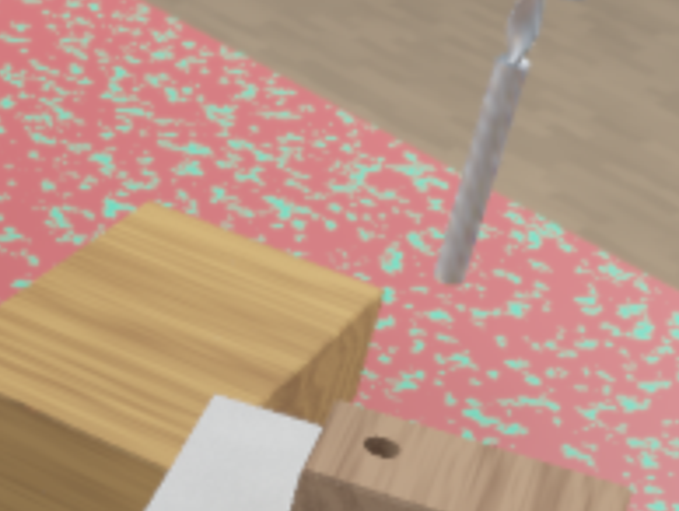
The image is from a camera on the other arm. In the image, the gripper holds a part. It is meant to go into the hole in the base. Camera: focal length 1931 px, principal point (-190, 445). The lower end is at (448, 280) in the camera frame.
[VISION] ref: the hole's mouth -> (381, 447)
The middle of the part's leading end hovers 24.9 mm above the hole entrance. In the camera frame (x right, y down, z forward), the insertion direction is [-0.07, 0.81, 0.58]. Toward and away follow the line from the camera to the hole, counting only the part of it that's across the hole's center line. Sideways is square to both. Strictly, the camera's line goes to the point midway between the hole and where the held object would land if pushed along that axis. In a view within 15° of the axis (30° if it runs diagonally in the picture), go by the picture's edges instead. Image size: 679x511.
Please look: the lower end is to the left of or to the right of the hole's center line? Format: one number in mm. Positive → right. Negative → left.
2.0
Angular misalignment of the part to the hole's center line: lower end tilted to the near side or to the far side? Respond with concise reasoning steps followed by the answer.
If it were straight, the part would be seen about 63° from end-on
It's seen about 66° from end-on
Its top leans 66 - 63 = 3° to the far side, so its lower end points to the near side
Answer: near side
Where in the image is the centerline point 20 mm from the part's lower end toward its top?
(491, 134)
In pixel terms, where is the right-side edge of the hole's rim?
(400, 452)
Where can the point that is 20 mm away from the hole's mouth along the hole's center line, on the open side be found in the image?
(418, 320)
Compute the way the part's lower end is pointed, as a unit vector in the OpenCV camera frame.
[-0.09, 0.84, 0.53]
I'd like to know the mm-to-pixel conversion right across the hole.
7.8
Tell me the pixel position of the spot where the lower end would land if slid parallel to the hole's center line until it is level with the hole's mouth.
(400, 439)
